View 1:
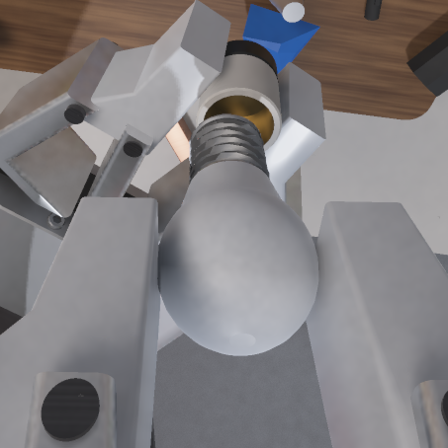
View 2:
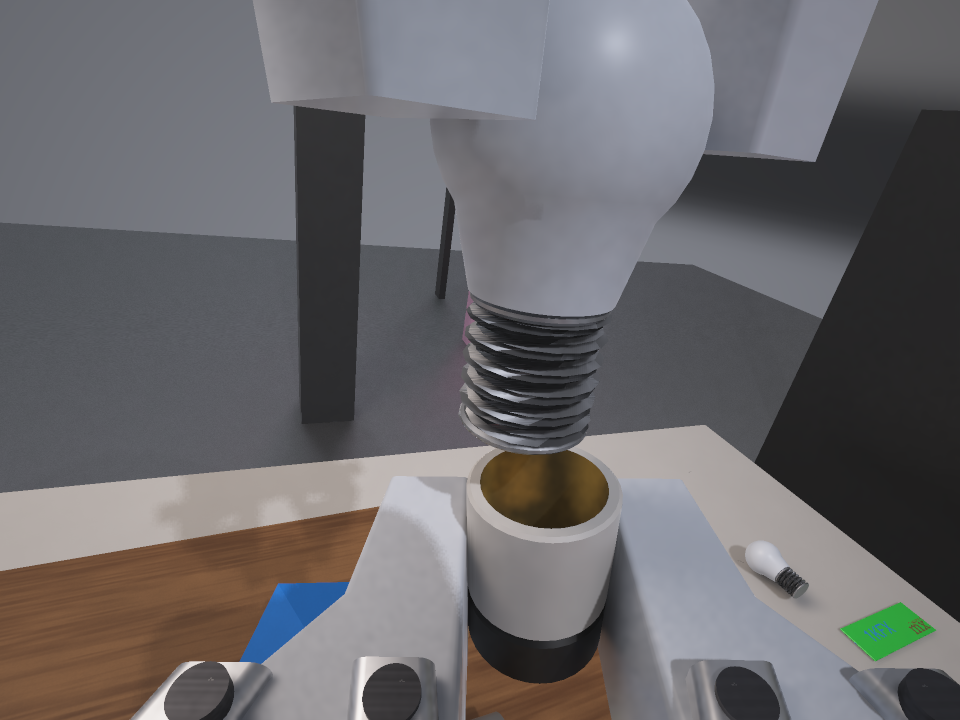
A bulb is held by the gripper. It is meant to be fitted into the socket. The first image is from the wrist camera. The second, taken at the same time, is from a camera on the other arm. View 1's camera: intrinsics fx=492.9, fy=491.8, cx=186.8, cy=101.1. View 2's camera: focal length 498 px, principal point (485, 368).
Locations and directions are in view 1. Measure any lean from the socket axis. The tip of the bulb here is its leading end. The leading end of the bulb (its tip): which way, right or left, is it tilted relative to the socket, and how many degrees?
Left, 5°
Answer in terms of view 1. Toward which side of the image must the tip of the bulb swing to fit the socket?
Right
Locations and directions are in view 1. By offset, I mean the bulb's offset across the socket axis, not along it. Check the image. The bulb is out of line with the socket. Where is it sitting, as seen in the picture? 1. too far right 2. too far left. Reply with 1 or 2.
2
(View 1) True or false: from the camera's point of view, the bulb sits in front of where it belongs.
True
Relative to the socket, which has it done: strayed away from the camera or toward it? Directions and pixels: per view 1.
toward
